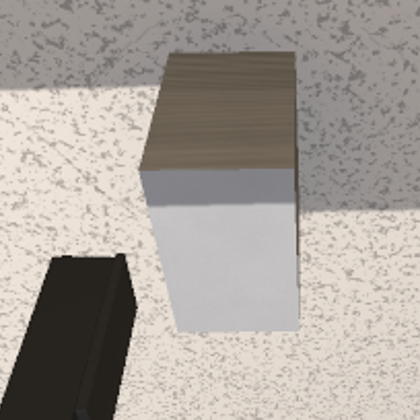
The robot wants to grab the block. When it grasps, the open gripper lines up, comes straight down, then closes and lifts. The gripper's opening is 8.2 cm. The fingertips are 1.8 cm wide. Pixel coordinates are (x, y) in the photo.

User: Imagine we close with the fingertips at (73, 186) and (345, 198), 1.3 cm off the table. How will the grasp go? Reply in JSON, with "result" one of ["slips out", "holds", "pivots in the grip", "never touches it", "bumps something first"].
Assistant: {"result": "holds"}
